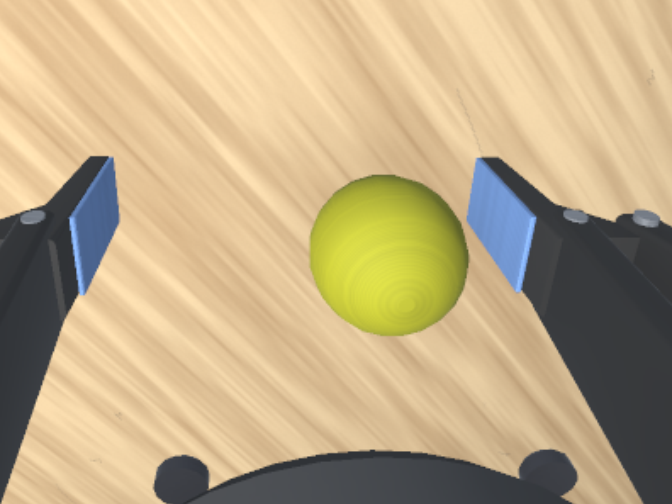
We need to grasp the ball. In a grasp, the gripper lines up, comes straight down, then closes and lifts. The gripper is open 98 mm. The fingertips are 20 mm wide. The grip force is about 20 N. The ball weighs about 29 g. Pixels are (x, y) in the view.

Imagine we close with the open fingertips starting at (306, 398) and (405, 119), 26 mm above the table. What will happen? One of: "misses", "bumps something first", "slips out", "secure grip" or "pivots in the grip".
secure grip
